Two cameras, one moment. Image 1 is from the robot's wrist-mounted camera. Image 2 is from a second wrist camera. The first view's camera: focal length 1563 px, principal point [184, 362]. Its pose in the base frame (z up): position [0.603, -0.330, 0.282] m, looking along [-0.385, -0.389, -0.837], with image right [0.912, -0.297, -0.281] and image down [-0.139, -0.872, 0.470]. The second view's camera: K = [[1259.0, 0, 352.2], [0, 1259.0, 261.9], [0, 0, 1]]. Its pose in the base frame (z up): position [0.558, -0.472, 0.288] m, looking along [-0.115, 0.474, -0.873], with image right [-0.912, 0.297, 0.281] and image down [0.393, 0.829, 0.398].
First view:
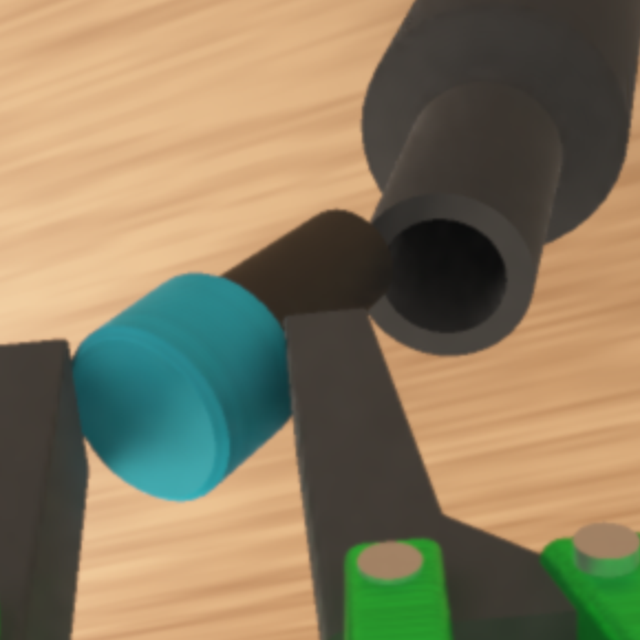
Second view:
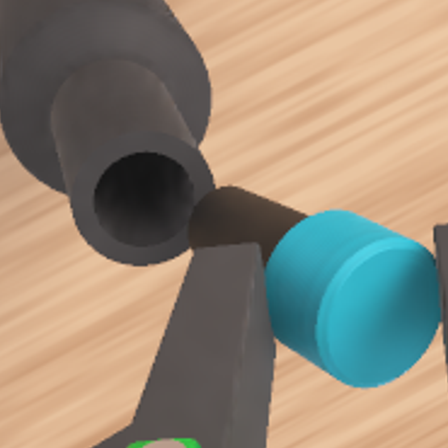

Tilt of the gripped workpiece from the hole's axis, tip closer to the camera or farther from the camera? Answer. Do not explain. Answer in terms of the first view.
Closer
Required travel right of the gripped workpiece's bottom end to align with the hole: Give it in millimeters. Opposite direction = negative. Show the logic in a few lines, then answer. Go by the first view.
Tip at [346, 258], hole at [443, 277]
Gap along the axis ≈ 5.2 mm
Pushed straight in, it lands at [354, 240]
Its miss has a component of 95.7 px left
Scale that way ≈ 8.52 px/mm
Offset = 95.7 / 8.52 = 11.2 mm
Answer: 11.2
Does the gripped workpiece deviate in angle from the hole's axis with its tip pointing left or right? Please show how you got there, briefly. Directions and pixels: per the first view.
Tip at [346, 258]
30 mm back along its center line: [198, 374]
If it were straight, that would be at [287, 383]
The difference has a component of 87.6 px left
At about 9.9 px/mm, that's 87.6 / 9.9 = 8.8 mm
Its rear end leans asin(8.8 / 30) = 17° that way, so its tip points right
Answer: Right
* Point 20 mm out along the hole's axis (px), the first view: [416, 356]
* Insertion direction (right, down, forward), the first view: [0.28, -0.47, 0.84]
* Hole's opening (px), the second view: [144, 200]
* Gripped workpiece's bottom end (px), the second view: [224, 226]
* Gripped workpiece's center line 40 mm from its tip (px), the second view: [387, 316]
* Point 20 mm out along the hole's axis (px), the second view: [165, 253]
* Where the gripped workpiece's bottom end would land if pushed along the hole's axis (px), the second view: [218, 213]
